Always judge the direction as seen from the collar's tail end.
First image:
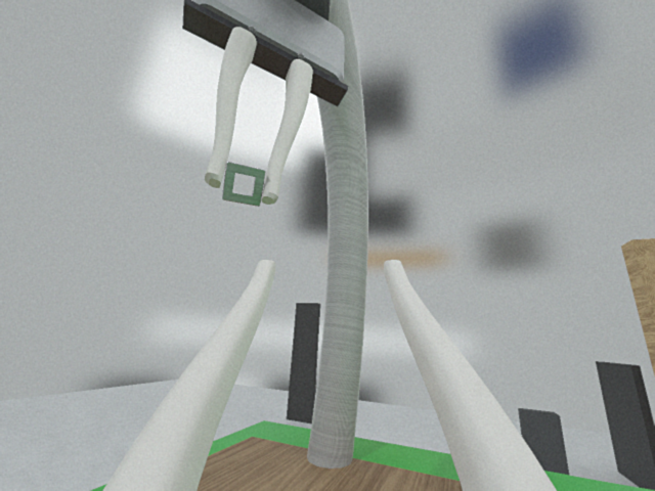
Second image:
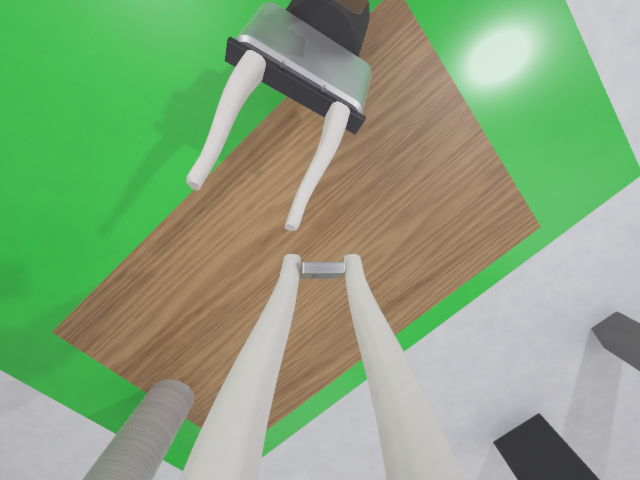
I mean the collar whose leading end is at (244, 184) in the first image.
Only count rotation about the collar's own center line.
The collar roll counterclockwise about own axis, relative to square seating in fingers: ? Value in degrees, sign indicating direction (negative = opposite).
-7
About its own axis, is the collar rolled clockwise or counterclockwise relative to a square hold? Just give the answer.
clockwise
